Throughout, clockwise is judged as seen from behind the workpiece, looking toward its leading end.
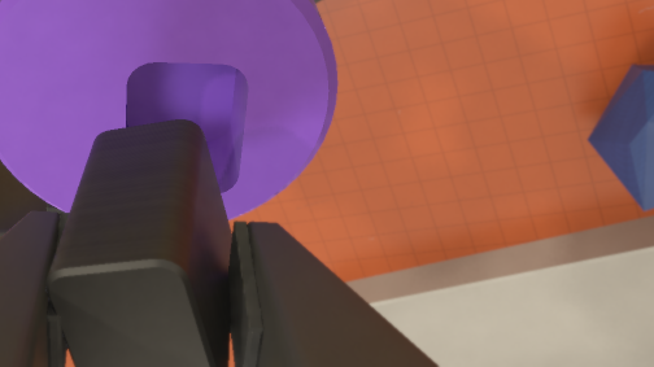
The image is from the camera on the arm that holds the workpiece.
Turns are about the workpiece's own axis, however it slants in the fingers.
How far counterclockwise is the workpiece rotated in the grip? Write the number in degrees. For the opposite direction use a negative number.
17.0
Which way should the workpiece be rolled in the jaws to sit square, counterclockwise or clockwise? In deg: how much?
17.0 degrees clockwise
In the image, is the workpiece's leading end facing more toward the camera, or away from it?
Away
